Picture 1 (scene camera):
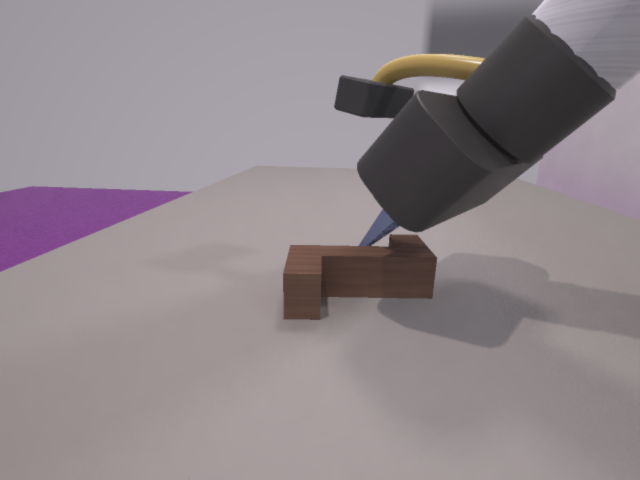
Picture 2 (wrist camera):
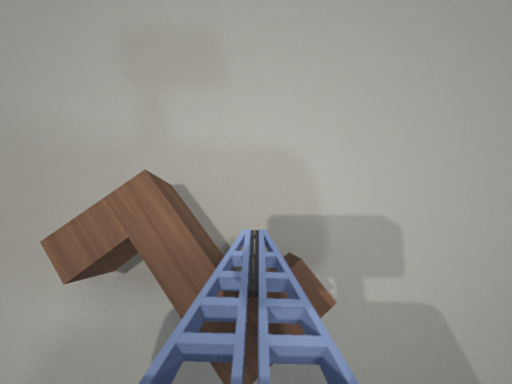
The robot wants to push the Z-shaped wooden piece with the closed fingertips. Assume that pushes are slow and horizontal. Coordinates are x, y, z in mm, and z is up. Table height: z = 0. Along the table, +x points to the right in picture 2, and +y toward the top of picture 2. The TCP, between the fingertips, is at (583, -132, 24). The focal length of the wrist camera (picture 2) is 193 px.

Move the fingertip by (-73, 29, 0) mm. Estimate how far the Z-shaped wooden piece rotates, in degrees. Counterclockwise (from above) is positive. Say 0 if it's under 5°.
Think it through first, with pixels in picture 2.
The push goes from (254, 232) to (122, 178).
In picture 2, it goes mostly left.
The center of mass is at (195, 265). Projected to the push's height, it's at (190, 268).
The push's line passes above the center of mass.
Pushing left, above the center of mass, turns it counterclockwise.
Answer: 16
